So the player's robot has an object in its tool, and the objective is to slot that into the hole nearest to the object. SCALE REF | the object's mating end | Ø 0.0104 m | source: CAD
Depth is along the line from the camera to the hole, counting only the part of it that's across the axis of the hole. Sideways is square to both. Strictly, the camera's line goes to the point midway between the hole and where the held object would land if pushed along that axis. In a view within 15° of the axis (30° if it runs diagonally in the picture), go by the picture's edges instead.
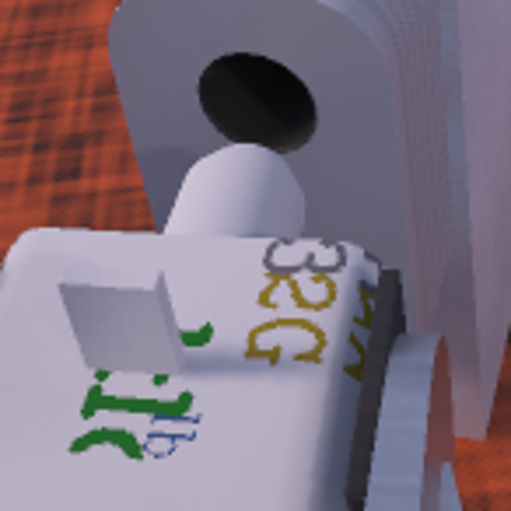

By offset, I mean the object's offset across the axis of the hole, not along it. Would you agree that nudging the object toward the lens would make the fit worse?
Yes

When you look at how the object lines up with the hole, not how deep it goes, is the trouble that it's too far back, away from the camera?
No

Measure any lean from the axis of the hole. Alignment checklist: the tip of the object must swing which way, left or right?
right

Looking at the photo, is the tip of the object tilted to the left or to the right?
To the left.

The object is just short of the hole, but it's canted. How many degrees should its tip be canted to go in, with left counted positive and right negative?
-5.2°

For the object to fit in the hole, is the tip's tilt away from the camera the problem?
Yes

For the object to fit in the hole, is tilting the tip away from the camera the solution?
No

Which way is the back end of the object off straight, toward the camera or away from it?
Toward the camera, by 7.0°.

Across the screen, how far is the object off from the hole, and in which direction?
2.5 mm to the right
